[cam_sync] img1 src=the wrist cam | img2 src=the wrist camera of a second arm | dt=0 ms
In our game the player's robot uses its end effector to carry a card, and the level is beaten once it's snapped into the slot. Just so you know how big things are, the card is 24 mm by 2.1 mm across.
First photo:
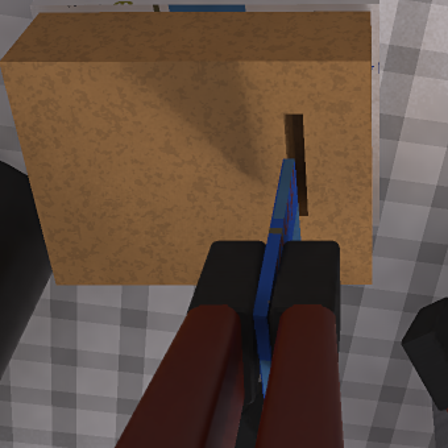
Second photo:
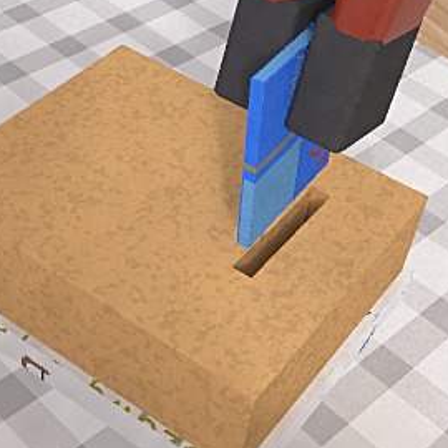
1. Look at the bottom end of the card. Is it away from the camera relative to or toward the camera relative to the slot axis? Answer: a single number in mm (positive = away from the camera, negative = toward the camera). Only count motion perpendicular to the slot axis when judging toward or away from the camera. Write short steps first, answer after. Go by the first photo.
The first photo: leading end at (292, 204), slot at (296, 167)
The second photo: leading end at (284, 202), slot at (283, 230)
Let g be the gap along the axis, d the offset away from the first photo's camera, and s the offset to the right in the first photo
s ≈ 0.3 mm
In the first photo it looks 6.9 mm out along the axis: 0.65 g + 0.76 d = 6.9
In the second photo it looks 4.4 mm out along the axis: 0.74 g - 0.58 d - 0.35 s = 4.4
Solving: g = 7.9 mm, d = 2.3 mm
=> +2.3

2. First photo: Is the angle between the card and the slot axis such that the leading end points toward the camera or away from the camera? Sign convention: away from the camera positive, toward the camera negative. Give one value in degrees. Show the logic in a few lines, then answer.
If it were straight, the card would be seen about 43° from end-on
It's seen about 48° from end-on
Its back end leans 48 - 43 = 5° away from the camera, so its leading end points toward the camera
=> -5

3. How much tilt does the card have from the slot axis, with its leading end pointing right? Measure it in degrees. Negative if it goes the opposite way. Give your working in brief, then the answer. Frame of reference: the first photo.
Leading end at (292, 204)
30 mm back along its center line: (267, 354)
If it were straight, that would be at (274, 343)
The difference has a component of 5.0 px left
At about 6.5 px/mm, that's 5.0 / 6.5 = 0.8 mm
Its back end leans asin(0.8 / 30) = 2° that way, so its leading end points right
=> +2
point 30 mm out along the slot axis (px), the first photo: (279, 290)
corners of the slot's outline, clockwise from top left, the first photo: (283, 113), (302, 113), (308, 216), (290, 216)
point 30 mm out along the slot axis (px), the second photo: (318, 82)
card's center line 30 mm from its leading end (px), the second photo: (304, 48)
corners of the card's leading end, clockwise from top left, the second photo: (317, 158), (328, 163), (248, 249), (236, 243)
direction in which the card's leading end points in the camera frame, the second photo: [0.01, 0.71, 0.70]
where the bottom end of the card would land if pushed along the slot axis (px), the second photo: (276, 237)
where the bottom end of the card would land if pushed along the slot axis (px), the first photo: (296, 176)

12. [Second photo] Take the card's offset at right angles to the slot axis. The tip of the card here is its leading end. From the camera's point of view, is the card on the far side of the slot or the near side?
The near side

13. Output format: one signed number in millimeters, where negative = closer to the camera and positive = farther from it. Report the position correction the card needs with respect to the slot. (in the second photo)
2.2
